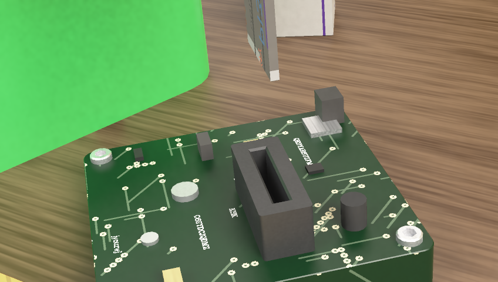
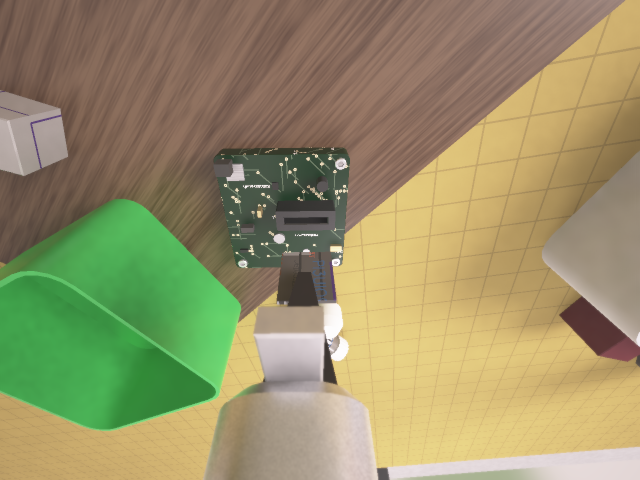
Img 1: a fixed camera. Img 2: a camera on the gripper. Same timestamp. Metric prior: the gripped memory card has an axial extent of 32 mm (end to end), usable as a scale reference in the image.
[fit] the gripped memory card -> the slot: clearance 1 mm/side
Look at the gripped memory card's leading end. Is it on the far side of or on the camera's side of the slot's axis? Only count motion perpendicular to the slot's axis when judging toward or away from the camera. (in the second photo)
camera's side
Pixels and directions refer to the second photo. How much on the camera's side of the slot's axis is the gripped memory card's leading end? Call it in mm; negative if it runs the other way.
1
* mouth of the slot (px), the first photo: (269, 173)
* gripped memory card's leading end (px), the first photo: (262, 60)
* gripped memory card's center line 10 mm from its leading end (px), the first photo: (259, 21)
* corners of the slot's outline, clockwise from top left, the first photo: (250, 150), (265, 147), (289, 198), (273, 202)
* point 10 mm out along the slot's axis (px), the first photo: (266, 140)
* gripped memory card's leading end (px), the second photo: (306, 253)
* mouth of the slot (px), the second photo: (305, 221)
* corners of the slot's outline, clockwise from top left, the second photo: (283, 218), (327, 217), (327, 223), (284, 224)
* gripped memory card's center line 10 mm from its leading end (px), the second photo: (306, 266)
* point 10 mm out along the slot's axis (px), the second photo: (305, 230)
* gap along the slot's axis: 32 mm
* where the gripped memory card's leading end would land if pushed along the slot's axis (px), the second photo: (306, 220)
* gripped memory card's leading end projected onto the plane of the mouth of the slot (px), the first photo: (272, 173)
